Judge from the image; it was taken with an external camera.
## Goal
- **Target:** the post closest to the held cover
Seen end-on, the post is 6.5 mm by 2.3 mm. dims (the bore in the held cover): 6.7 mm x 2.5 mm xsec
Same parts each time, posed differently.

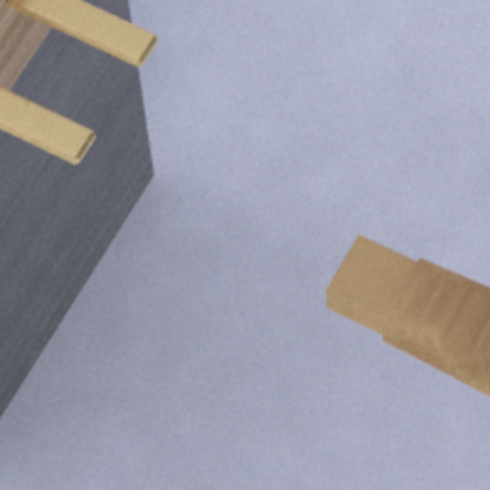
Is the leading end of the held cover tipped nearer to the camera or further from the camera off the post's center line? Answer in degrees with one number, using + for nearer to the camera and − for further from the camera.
0
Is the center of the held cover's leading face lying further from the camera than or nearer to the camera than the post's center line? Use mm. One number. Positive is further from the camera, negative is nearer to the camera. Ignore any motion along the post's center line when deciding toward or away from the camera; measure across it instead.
-0.1
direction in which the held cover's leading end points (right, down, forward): [-0.89, -0.39, 0.22]

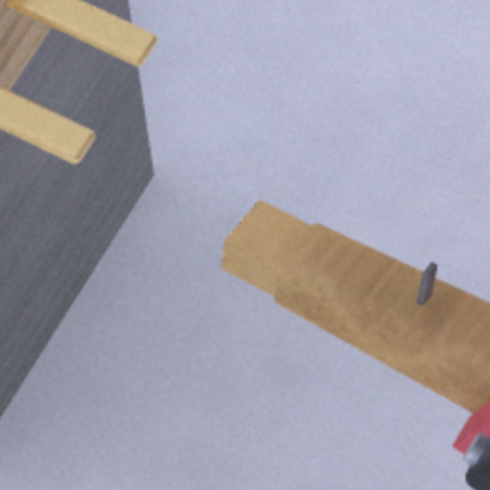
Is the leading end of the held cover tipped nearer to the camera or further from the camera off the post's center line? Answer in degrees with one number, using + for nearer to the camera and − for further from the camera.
-3
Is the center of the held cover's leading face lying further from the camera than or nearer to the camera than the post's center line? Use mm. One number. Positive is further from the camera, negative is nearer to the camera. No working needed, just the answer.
1.2
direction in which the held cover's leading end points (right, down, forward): [-0.87, -0.41, 0.28]
